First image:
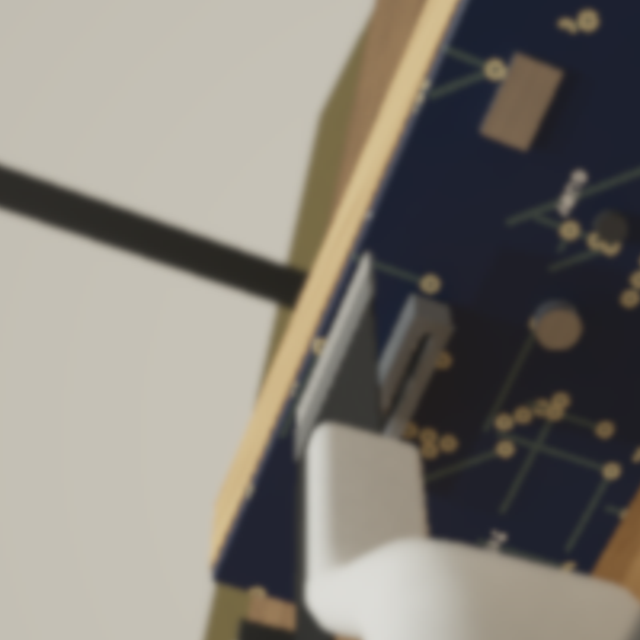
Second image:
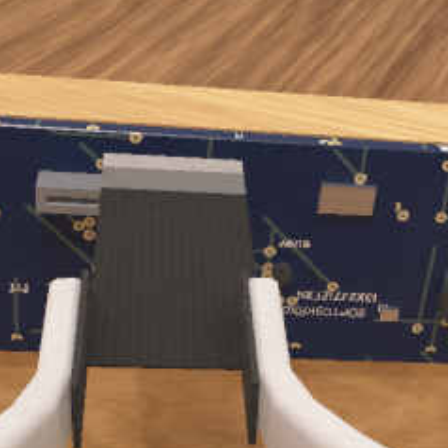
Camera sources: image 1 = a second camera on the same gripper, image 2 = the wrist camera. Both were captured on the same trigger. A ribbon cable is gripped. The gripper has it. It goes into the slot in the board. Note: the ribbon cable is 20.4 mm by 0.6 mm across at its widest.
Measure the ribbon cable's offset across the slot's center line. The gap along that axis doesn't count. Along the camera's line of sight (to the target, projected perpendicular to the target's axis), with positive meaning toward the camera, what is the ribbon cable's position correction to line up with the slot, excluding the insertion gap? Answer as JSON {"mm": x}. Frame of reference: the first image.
{"mm": -11}
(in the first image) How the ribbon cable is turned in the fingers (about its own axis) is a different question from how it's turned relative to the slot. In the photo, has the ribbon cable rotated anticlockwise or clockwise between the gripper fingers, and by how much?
It has rotated 3° clockwise between the fingers.
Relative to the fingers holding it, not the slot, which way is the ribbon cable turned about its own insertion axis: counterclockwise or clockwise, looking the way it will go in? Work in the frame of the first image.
Clockwise
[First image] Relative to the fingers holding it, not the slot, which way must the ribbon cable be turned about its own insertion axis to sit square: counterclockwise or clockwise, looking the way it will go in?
Counterclockwise
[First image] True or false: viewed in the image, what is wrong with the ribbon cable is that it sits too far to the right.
False
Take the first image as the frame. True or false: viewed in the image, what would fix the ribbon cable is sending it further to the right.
True
